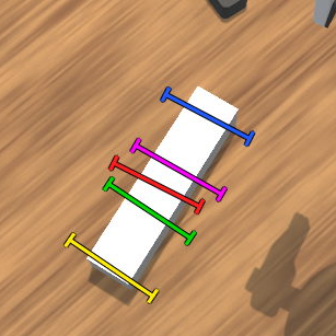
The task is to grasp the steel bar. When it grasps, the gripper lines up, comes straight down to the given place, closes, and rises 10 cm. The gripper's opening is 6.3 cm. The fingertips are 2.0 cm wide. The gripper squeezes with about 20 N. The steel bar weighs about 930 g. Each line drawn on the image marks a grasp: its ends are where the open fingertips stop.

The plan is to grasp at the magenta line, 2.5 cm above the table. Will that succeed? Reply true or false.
true
